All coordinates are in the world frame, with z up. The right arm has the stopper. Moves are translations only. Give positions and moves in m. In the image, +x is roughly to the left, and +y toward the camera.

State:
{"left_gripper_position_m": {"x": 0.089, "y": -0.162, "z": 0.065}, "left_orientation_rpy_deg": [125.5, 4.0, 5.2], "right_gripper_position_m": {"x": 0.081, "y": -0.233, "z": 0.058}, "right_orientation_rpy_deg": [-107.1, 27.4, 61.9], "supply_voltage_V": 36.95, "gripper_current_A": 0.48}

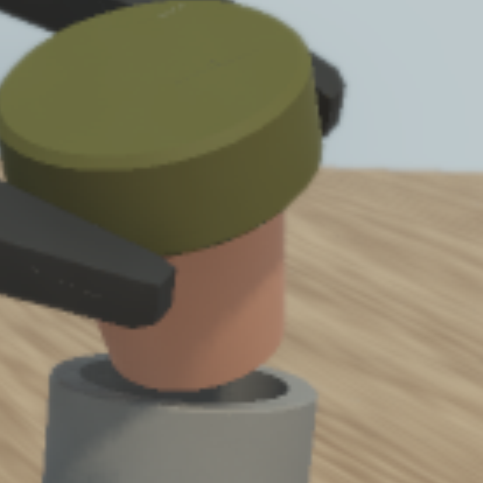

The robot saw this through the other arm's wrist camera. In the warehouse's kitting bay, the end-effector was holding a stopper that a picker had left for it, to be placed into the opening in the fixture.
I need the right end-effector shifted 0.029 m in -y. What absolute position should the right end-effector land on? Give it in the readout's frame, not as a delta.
{"x": 0.081, "y": -0.262, "z": 0.058}
